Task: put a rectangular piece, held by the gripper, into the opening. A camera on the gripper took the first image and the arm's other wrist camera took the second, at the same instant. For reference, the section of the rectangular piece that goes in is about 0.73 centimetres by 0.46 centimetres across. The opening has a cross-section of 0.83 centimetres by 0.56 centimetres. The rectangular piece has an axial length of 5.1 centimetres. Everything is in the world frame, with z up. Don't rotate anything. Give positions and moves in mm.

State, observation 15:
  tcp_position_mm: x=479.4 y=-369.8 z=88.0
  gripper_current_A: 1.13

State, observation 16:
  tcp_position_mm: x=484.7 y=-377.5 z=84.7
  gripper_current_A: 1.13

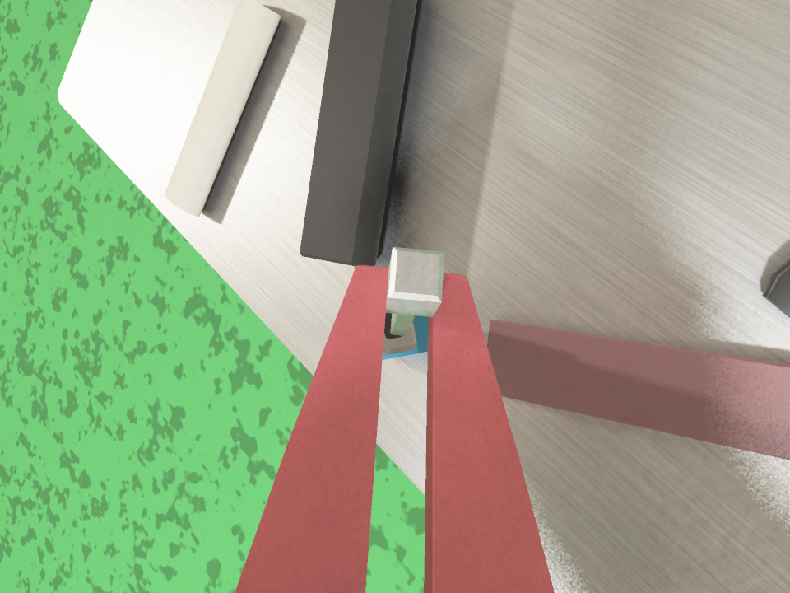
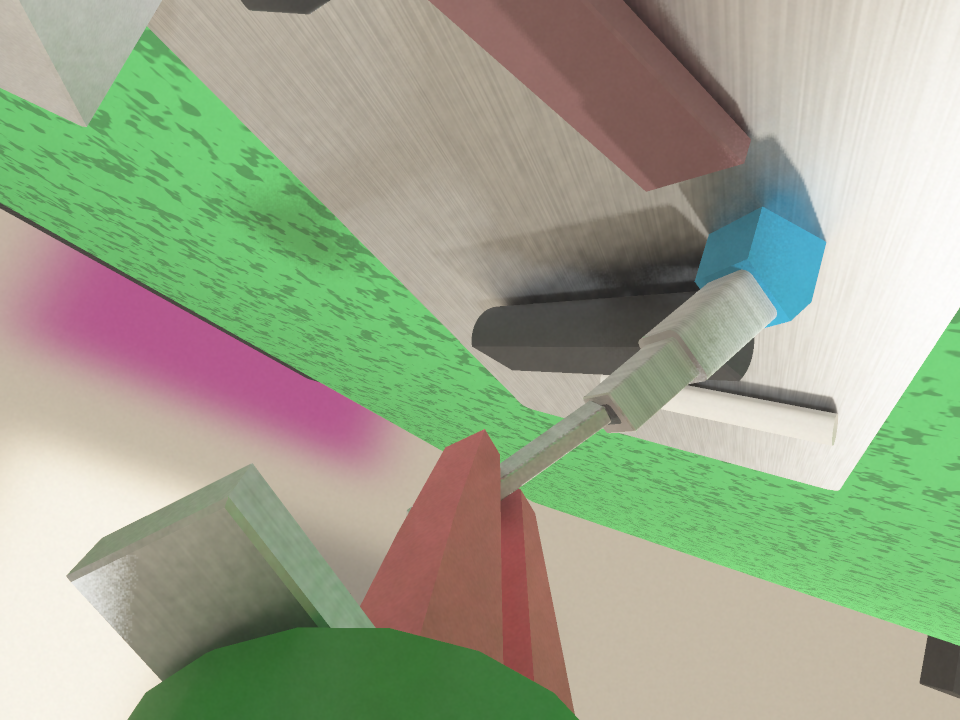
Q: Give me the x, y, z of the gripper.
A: x=484.7 y=-377.5 z=84.7
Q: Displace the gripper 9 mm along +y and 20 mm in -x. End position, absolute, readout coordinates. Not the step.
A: x=464.7 y=-368.5 z=84.7
